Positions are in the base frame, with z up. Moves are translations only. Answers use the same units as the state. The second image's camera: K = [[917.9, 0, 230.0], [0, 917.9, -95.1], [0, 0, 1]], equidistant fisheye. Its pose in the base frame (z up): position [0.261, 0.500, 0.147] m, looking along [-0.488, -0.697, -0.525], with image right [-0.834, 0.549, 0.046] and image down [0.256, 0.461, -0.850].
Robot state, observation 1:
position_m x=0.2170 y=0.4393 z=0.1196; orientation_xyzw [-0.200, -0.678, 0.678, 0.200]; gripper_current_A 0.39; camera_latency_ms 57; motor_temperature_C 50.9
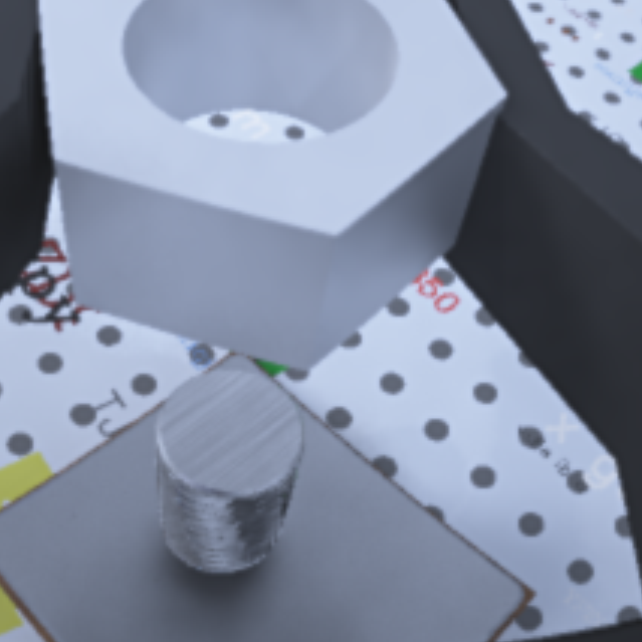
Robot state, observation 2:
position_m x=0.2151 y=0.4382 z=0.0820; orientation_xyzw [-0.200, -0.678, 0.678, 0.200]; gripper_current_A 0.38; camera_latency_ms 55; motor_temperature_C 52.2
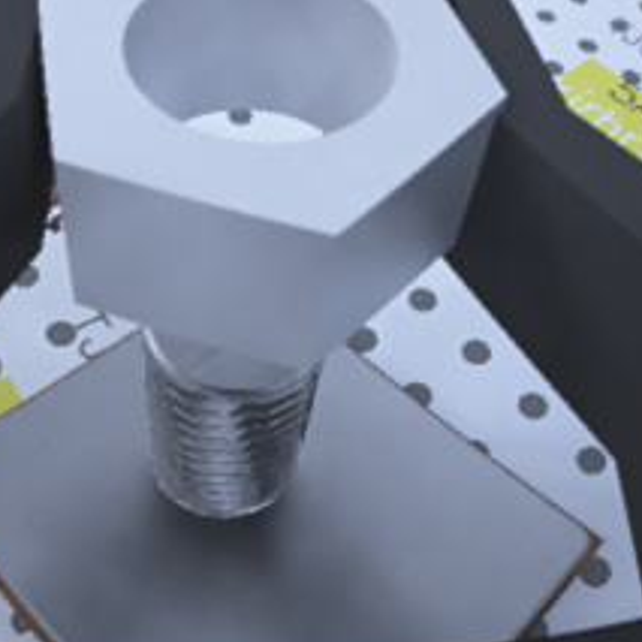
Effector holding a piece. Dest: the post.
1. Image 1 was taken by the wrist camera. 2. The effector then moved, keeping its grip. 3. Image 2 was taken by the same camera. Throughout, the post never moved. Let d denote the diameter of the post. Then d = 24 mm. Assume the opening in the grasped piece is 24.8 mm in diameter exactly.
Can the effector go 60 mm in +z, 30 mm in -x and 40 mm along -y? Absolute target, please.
x=0.1851 y=0.3982 z=0.1420

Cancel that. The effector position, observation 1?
x=0.2170 y=0.4393 z=0.1196

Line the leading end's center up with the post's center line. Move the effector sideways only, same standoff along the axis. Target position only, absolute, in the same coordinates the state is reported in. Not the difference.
x=0.2151 y=0.4382 z=0.0820
